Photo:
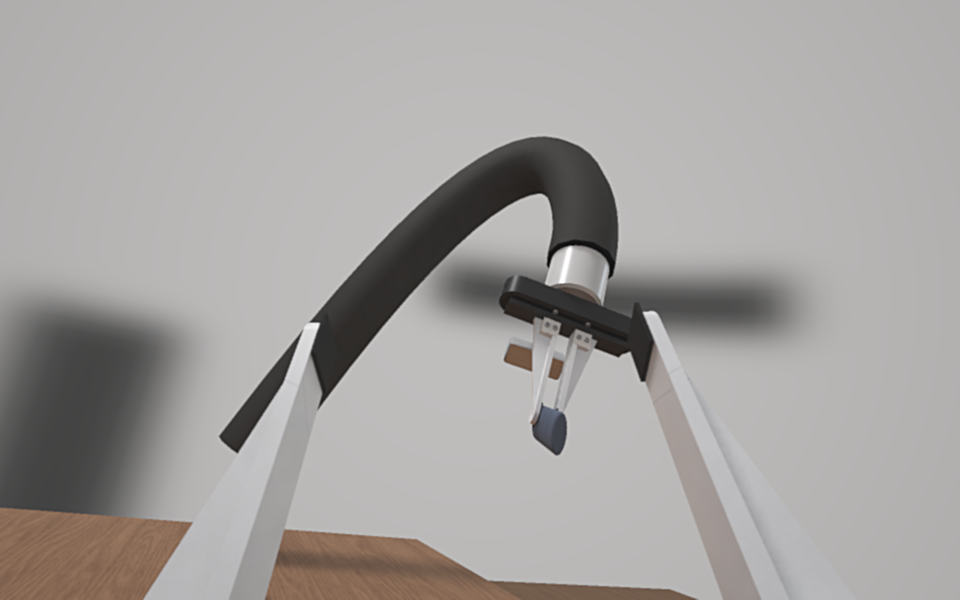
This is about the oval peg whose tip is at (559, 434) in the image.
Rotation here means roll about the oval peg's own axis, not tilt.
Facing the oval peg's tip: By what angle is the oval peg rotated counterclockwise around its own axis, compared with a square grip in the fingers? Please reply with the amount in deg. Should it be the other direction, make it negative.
12
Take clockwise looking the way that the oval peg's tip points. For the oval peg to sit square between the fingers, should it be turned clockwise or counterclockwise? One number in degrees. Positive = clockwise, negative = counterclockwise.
-12
